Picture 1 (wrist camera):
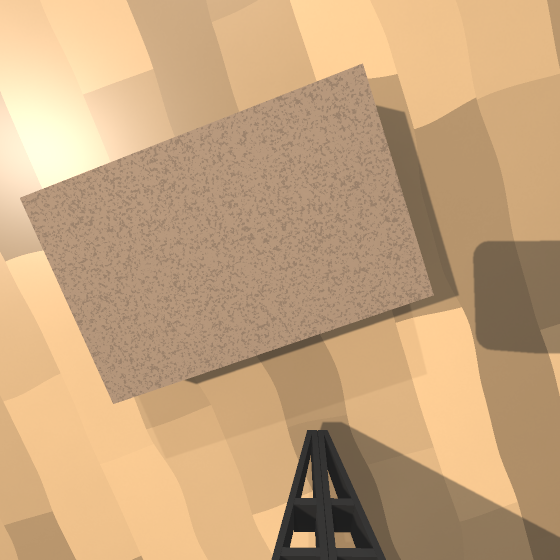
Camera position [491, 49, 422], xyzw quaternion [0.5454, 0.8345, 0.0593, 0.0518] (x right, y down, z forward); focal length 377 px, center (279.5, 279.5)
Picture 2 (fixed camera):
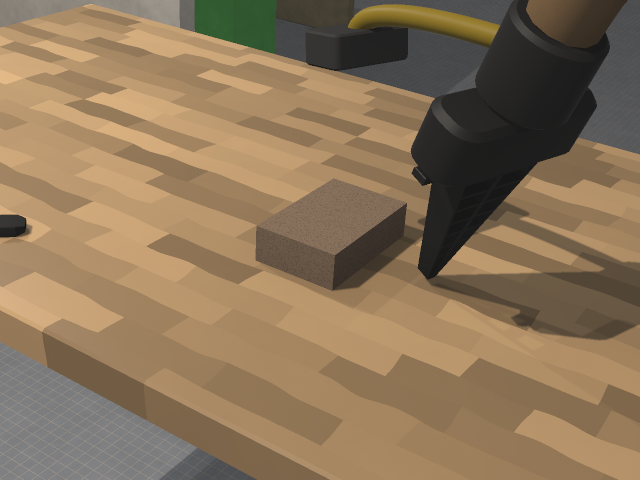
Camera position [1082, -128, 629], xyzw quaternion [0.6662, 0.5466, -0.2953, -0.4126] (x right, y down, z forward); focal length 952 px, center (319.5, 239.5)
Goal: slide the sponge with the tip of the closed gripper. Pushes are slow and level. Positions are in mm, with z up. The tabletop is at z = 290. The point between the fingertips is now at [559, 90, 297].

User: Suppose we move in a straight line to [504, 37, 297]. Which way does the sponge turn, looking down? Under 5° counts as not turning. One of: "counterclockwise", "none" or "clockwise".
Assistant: none

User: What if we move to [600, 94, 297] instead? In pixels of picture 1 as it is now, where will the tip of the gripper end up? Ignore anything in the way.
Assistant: [281, 536]

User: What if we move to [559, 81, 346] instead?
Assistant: [296, 547]
